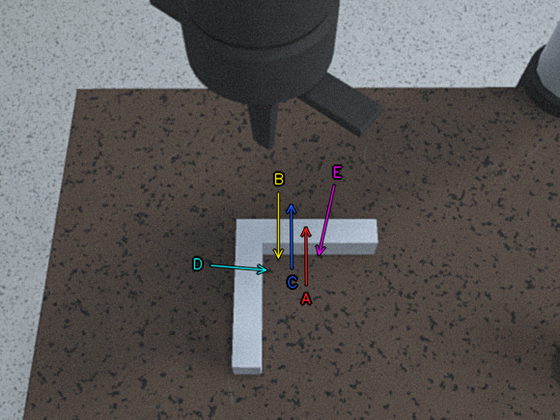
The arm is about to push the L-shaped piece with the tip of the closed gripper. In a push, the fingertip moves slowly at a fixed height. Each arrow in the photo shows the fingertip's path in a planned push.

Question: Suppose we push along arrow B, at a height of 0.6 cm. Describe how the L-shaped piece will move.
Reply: It slides along with almost no turn.
